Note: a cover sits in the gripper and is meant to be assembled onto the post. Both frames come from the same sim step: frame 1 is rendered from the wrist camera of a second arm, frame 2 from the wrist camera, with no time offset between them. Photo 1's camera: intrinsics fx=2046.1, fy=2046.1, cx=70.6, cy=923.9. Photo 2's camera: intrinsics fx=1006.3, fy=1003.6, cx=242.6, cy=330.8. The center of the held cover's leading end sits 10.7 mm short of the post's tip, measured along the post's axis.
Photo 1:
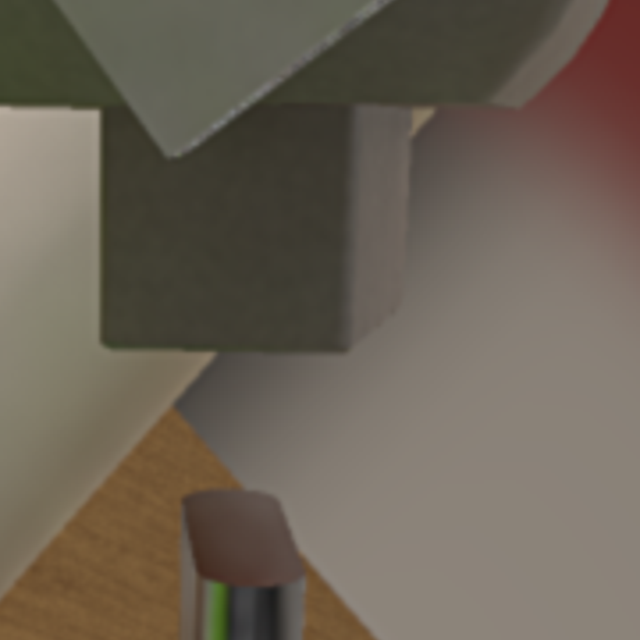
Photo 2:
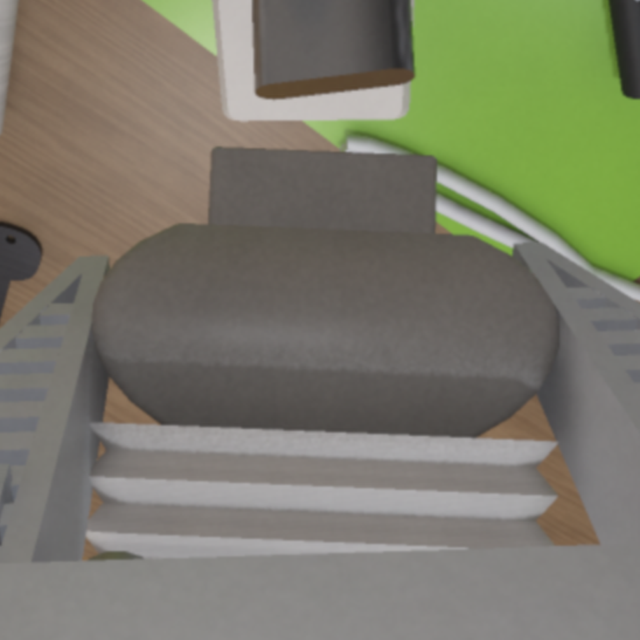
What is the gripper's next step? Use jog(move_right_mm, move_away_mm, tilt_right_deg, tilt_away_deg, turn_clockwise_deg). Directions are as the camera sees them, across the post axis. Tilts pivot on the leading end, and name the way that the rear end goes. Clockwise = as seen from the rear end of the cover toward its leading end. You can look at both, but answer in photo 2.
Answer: jog(2.1, 0.8, 4, -1, -14)
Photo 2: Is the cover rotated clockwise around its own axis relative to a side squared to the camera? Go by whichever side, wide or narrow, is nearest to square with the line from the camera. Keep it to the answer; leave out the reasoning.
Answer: Yes
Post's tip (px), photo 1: x=239, y=533
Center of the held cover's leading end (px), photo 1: x=264, y=327
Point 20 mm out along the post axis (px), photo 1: x=253, y=145
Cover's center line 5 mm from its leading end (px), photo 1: x=267, y=228
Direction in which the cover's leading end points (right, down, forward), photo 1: [0.00, 0.93, 0.36]
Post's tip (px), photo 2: x=333, y=84
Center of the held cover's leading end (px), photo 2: x=320, y=164
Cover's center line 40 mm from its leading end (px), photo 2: x=310, y=486
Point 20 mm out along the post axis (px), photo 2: x=340, y=237
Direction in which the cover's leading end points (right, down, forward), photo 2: [0.04, -0.99, 0.12]
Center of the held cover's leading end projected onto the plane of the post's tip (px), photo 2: x=317, y=83
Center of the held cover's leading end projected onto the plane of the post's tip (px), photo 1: x=257, y=524
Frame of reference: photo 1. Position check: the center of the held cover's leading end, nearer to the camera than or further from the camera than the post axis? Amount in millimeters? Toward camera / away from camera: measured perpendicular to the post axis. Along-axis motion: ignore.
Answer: Further, 2.0 mm
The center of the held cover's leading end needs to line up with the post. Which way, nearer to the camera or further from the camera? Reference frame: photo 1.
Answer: Nearer
